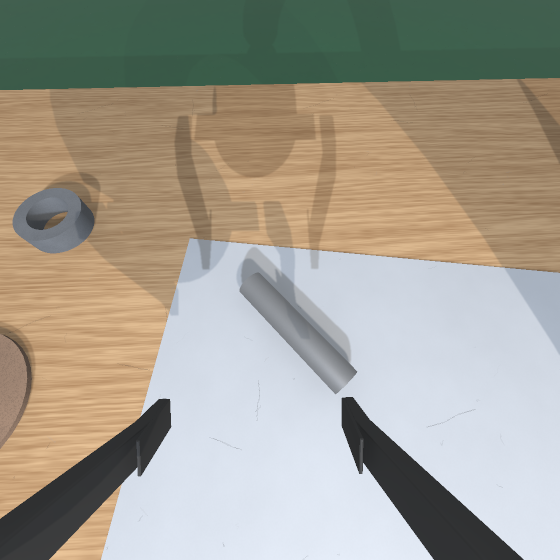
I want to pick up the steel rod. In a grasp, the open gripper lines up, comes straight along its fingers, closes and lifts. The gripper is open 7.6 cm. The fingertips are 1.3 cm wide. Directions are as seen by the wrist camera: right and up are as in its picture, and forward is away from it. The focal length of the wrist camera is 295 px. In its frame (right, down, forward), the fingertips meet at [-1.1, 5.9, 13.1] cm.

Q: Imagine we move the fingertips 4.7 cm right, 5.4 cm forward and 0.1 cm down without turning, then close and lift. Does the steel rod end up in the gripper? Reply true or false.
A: false

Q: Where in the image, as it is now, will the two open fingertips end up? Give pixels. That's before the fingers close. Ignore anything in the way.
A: [276, 376] and [397, 375]

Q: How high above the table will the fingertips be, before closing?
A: 1.8 cm

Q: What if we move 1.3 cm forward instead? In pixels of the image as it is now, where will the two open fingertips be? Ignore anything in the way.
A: [180, 400] and [335, 399]

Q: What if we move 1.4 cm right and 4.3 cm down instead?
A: [203, 509] and [373, 507]

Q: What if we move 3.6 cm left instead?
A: [89, 412] and [259, 411]

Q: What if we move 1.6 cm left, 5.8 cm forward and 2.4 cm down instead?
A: [180, 408] and [298, 407]
